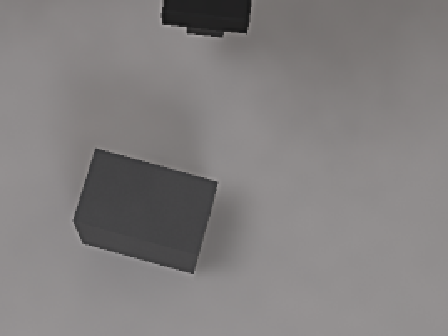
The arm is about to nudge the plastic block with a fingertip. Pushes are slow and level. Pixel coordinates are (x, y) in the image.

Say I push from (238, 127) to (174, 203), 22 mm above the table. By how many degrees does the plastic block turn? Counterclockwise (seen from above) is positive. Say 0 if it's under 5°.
-39
